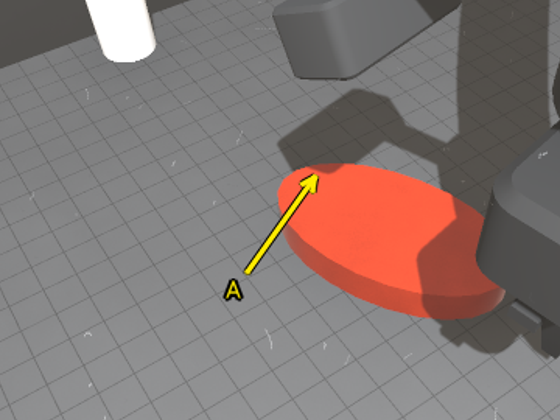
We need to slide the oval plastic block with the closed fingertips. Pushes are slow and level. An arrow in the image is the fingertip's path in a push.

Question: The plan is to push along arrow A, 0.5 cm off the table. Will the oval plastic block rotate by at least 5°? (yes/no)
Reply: yes

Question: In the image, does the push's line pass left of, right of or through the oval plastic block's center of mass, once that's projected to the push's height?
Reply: Left of it

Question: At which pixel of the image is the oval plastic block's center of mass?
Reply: (389, 237)

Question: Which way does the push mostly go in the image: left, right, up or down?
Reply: up

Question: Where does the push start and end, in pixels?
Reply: From (247, 271) to (314, 177)
